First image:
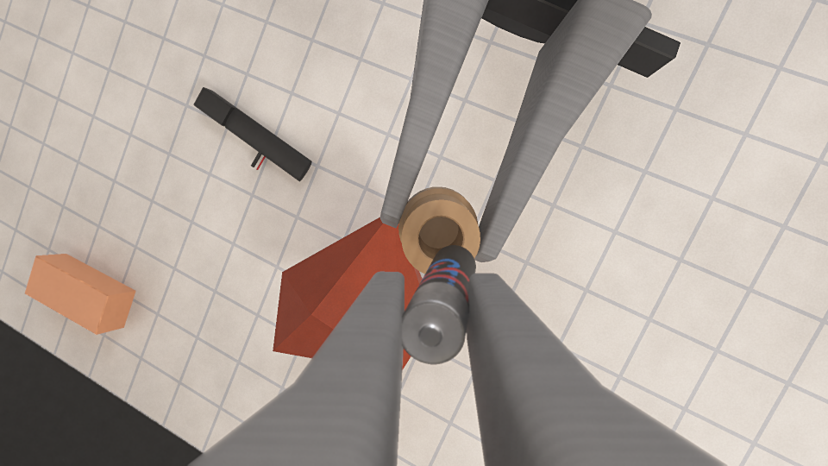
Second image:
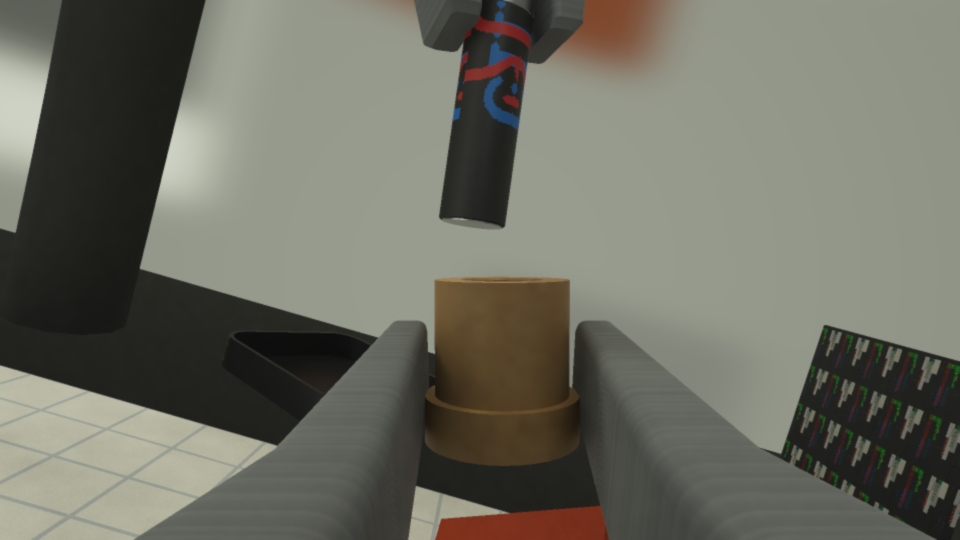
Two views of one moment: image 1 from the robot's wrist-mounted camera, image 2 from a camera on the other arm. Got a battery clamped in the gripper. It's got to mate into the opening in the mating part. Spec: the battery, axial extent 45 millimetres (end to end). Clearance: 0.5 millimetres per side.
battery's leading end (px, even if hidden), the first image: [454, 266]
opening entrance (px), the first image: [440, 239]
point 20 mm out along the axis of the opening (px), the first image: [444, 255]
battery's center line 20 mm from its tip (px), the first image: [446, 289]
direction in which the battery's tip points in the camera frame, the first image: [0.16, -0.17, 0.97]
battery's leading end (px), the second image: [471, 224]
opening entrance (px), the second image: [501, 279]
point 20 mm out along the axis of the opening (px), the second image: [502, 146]
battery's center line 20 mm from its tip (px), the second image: [489, 99]
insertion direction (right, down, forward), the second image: [0.00, 1.00, 0.03]
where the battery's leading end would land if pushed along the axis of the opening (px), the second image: [471, 278]
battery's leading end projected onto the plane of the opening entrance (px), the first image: [451, 258]
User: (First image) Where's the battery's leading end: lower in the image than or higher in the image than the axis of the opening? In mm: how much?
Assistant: 5 mm lower
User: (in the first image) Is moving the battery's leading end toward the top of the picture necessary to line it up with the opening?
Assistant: yes
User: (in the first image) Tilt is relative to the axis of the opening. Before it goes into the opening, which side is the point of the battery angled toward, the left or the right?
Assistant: It's angled toward the right.
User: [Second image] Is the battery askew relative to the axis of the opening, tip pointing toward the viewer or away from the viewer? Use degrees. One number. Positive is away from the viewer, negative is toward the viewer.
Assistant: -3
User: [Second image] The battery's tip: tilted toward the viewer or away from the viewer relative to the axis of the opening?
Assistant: toward
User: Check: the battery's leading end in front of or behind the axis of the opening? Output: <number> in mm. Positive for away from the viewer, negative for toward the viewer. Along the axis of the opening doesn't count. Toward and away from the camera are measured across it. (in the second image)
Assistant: 4
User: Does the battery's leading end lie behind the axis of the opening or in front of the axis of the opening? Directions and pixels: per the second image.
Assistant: behind
